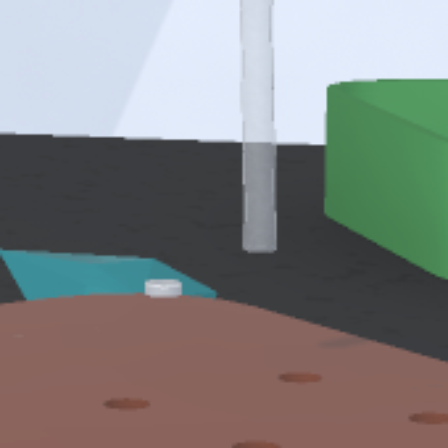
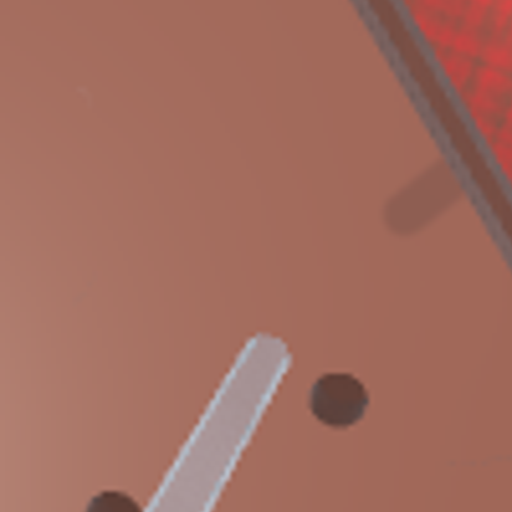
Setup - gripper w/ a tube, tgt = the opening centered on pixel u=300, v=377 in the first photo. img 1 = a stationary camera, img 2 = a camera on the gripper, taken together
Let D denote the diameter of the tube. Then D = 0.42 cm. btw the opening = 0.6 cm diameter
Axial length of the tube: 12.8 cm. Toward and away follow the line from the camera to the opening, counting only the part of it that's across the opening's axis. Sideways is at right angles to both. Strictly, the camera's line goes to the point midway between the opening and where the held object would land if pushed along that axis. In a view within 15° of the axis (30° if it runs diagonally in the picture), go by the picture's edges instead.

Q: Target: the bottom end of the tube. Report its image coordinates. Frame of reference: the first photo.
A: (260,248)
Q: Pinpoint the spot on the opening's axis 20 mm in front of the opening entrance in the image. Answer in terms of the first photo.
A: (302,226)
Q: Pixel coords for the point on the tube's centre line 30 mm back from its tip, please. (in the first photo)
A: (256,21)
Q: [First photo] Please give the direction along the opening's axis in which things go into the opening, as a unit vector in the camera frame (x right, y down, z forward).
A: [-0.05, 0.97, 0.25]
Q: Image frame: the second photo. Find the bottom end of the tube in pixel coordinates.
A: (266,356)
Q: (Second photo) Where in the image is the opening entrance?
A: (338,400)
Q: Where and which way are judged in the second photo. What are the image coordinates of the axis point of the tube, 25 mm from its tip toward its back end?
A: (196,479)
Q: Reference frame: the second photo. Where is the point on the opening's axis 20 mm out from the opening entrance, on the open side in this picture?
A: (304,487)
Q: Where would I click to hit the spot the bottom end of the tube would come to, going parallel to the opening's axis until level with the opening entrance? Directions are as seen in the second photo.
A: (295,300)
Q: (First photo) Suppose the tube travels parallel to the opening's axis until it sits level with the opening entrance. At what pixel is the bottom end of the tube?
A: (259,360)
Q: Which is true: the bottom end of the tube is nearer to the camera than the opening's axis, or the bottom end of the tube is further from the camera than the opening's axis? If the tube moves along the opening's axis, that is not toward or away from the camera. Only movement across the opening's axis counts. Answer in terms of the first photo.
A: further
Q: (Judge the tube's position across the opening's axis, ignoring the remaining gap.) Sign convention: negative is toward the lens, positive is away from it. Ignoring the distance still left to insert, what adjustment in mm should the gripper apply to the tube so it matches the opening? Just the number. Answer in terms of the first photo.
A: -9.9
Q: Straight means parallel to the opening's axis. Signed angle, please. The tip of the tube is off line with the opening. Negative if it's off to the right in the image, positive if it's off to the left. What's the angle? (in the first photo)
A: -2°
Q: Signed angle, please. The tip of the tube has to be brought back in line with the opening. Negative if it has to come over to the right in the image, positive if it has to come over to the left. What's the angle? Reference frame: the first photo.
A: 2°
